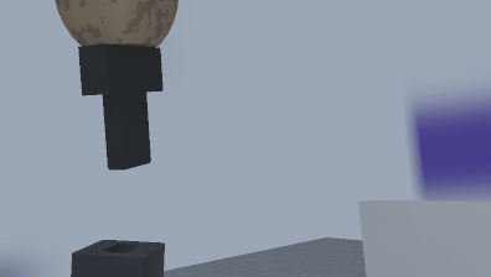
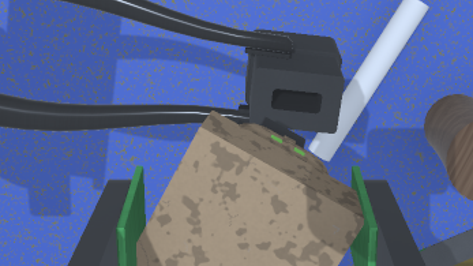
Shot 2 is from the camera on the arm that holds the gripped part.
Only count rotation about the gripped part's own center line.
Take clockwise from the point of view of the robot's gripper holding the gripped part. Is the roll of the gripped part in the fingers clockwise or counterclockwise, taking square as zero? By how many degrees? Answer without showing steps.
clockwise, 28 deg
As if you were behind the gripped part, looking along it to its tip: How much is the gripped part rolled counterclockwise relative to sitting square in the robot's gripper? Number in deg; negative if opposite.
-28
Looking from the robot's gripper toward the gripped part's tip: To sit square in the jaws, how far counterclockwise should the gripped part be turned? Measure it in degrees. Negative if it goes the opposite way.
28
